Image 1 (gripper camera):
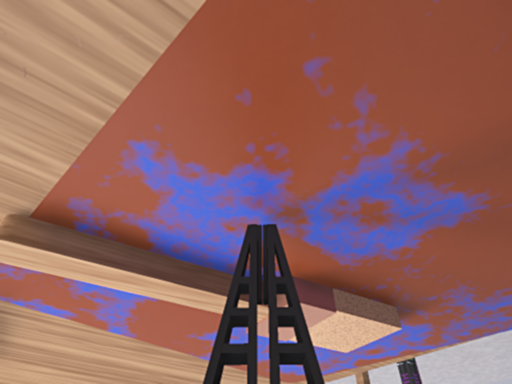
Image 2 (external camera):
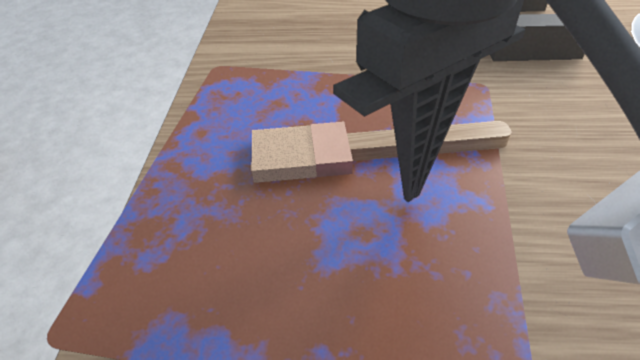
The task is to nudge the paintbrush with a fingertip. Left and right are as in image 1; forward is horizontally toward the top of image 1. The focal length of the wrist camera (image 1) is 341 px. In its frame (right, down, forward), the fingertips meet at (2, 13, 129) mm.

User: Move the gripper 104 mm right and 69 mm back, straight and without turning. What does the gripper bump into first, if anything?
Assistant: Nothing

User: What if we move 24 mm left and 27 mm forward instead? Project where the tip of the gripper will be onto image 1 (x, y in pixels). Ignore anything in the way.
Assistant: (186, 176)
